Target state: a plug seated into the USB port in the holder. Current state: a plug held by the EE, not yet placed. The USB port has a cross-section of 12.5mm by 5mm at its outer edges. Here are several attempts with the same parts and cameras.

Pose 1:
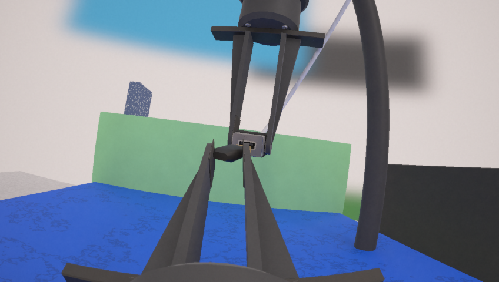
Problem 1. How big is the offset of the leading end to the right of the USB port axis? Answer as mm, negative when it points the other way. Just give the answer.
0
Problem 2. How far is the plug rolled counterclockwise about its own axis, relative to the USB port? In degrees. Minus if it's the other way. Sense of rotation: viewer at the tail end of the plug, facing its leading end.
-2
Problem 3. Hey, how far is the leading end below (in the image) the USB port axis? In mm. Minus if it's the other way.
2
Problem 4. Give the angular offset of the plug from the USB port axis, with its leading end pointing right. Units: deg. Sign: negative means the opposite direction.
9
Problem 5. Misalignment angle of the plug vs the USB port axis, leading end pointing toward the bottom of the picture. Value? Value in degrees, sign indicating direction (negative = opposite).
-3
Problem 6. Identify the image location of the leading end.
(243, 148)
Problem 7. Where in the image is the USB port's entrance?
(246, 145)

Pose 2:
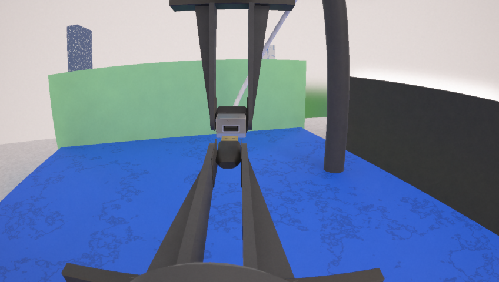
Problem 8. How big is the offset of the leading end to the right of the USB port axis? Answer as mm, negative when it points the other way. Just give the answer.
0
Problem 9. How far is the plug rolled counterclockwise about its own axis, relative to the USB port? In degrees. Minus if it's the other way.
0
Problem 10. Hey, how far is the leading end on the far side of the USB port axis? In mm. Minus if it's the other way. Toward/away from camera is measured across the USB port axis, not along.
0
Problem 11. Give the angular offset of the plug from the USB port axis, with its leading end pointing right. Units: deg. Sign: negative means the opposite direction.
0
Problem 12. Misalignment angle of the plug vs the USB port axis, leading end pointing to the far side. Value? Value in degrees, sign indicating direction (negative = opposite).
0
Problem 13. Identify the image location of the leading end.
(230, 138)
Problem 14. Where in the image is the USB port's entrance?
(230, 128)
